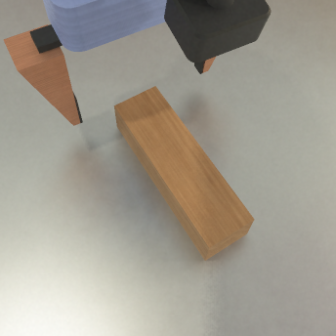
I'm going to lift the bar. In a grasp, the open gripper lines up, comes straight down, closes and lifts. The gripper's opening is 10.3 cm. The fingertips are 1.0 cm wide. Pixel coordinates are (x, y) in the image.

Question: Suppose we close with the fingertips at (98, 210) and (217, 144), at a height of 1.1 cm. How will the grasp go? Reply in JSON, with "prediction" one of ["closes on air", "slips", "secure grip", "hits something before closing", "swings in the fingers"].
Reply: {"prediction": "secure grip"}
